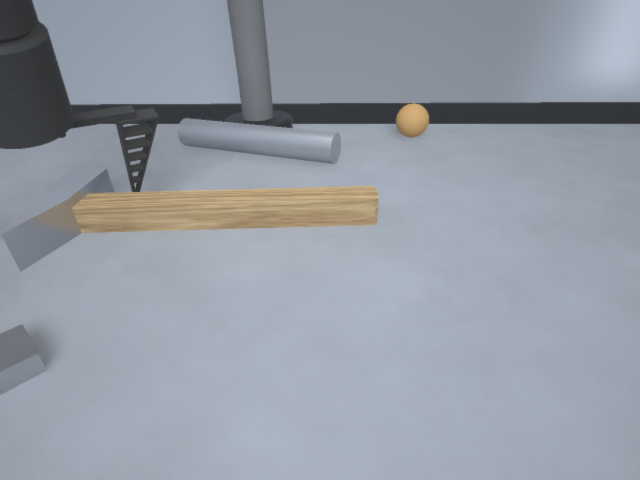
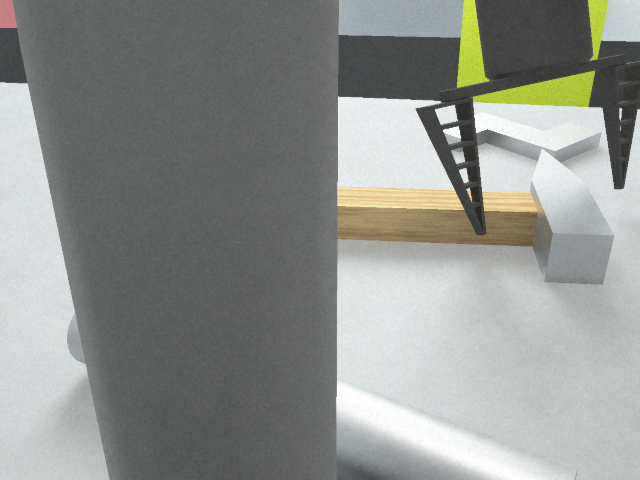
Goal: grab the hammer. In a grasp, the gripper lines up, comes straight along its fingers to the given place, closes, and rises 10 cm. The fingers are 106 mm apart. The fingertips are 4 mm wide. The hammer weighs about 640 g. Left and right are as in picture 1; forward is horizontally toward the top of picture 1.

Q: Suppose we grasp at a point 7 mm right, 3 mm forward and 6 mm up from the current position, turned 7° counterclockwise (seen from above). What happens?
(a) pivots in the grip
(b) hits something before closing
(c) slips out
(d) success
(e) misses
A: c
